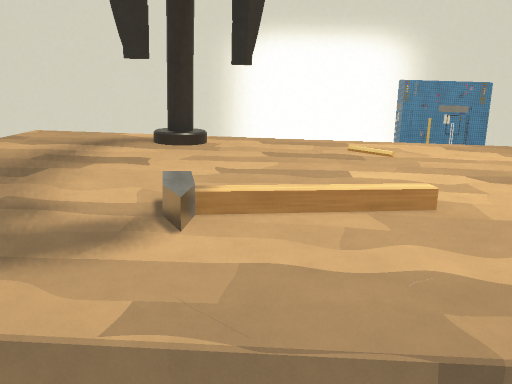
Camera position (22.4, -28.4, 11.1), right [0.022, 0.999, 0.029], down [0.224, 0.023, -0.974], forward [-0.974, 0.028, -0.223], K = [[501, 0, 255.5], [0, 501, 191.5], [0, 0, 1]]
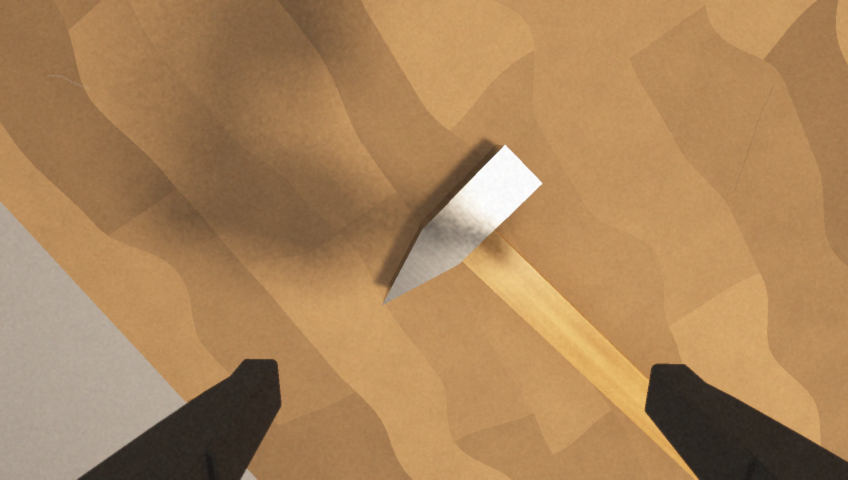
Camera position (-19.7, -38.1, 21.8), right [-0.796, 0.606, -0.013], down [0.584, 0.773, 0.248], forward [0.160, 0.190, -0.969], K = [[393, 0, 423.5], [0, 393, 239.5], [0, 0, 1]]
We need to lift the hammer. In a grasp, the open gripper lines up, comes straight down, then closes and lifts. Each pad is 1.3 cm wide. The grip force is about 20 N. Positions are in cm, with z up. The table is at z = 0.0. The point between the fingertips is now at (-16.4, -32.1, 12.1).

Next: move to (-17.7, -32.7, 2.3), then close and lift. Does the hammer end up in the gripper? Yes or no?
Yes

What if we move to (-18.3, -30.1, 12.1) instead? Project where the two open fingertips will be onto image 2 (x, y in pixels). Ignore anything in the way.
(380, 399) and (745, 403)

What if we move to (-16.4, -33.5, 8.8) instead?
(287, 301) and (577, 304)
